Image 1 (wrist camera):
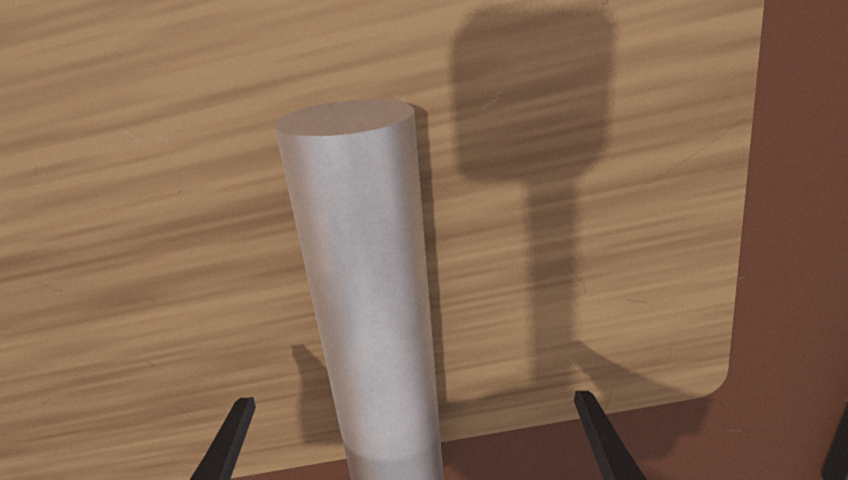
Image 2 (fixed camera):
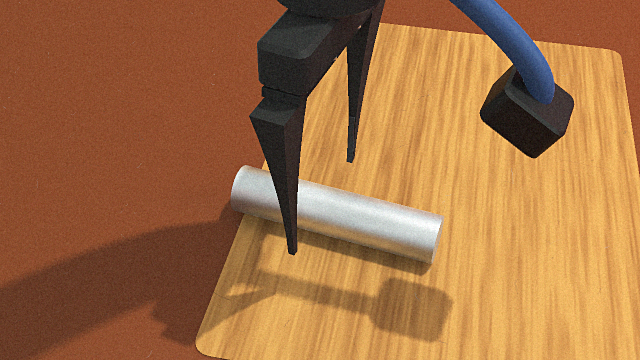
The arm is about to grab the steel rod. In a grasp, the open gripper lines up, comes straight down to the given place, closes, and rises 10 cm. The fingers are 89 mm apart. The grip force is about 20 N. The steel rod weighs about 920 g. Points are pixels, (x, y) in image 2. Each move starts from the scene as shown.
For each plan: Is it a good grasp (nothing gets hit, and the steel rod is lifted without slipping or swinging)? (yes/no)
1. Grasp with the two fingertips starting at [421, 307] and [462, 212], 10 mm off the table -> no
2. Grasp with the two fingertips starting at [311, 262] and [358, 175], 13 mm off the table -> yes
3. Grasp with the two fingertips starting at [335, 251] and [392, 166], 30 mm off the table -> no
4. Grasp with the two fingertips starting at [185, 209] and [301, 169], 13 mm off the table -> no
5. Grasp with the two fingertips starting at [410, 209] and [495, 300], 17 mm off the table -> no
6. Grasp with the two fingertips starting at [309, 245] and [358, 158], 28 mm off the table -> no
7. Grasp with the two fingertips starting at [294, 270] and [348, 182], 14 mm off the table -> yes
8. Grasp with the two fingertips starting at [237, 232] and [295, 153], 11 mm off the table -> no
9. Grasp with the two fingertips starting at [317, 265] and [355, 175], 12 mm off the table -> yes
